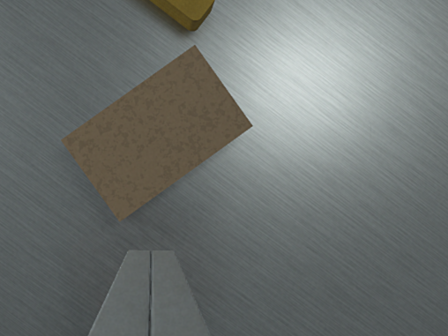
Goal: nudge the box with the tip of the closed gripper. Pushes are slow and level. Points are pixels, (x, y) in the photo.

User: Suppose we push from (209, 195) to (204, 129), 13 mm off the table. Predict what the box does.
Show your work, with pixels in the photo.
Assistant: In the photo, it goes mostly up.
The center of mass is at (157, 135).
The push's line passes right of the center of mass.
Pushing up, right of the center of mass, turns it counterclockwise.
Answer: It slides, and turns counterclockwise by about 25° (seen from above).
